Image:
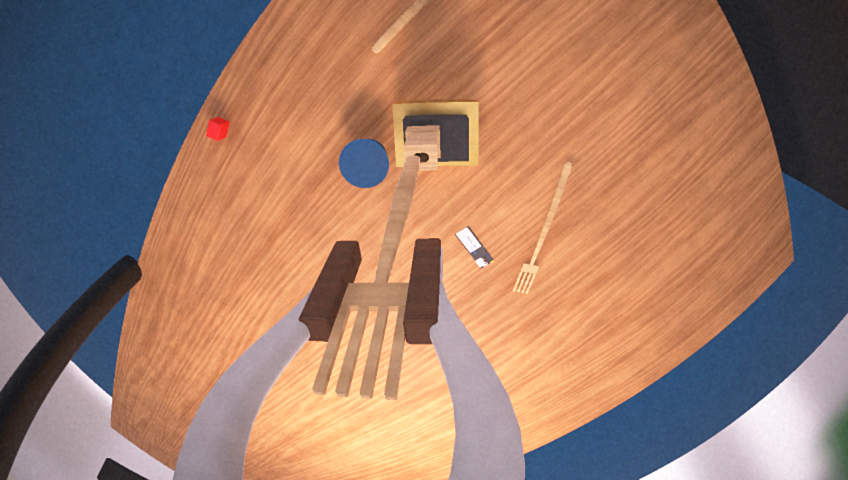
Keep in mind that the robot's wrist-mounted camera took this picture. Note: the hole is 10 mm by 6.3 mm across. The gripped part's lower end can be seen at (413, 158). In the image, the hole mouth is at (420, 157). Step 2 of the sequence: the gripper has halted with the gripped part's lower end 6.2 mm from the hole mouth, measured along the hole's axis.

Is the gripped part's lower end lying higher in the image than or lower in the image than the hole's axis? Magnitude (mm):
Higher, 1 mm

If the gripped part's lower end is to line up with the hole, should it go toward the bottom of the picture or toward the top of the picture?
Down

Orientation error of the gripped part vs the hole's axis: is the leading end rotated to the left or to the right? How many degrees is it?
Right, 1 degree

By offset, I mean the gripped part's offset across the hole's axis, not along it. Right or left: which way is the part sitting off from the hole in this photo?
left

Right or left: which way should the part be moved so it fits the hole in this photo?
right

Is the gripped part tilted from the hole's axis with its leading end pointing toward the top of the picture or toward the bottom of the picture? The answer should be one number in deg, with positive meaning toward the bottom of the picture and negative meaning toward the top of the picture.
-3

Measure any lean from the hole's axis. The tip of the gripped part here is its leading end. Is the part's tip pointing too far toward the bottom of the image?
No
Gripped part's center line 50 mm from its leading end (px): (404, 191)
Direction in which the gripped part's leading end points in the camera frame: [0.06, -0.52, 0.85]
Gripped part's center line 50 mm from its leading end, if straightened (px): (407, 186)
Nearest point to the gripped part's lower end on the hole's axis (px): (420, 160)
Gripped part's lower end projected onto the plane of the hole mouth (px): (414, 155)
